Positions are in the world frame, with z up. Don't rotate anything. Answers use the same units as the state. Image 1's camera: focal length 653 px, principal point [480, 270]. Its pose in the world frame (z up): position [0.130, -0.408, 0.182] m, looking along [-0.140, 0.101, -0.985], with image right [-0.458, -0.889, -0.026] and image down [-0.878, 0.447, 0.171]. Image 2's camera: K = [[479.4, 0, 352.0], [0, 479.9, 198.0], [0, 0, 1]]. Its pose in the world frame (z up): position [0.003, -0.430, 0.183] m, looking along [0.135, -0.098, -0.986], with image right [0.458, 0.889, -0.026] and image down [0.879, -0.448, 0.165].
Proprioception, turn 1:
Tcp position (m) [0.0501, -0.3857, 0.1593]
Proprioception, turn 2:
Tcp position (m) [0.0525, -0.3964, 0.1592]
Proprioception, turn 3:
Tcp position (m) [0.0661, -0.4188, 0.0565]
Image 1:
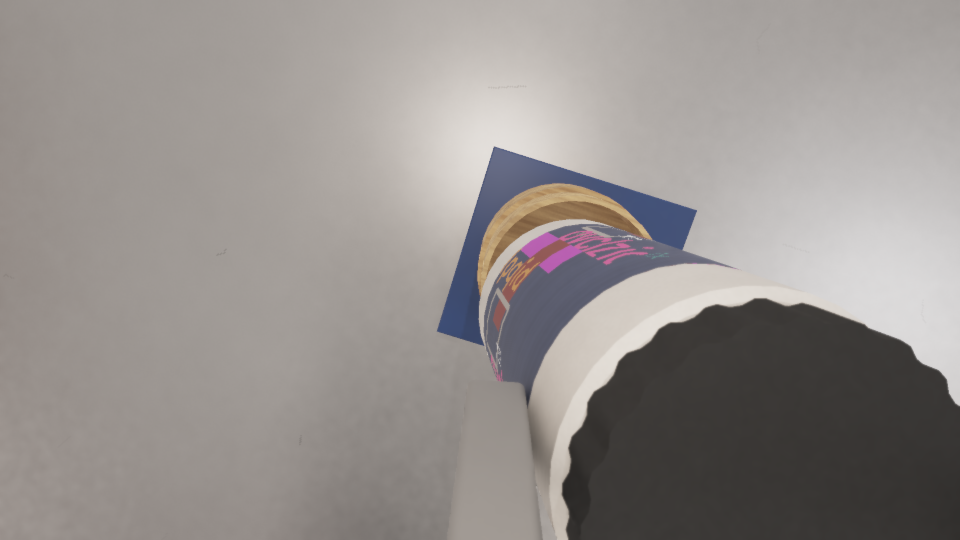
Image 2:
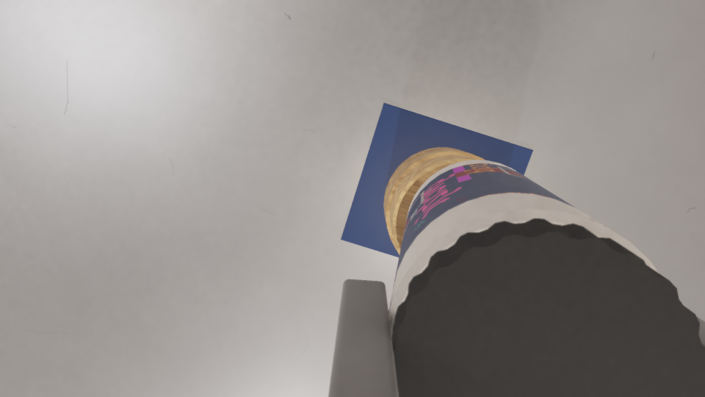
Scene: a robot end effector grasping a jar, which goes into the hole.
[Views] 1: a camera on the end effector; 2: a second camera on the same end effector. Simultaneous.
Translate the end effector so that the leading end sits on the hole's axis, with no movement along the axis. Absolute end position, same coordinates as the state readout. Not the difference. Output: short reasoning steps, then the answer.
Now at [0.0661, -0.4188, 0.0565]
Move by [0.0022, -0.0044, 0.0000]
x: 0.0661 + 0.0022 = 0.0683
y: -0.4188 - 0.0044 = -0.4232
z: 0.0565 + 0.0000 = 0.0565
=> [0.0683, -0.4232, 0.0565]

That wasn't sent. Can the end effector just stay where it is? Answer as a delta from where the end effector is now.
[0.0000, 0.0000, 0.0000]

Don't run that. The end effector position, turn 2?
[0.0525, -0.3964, 0.1592]
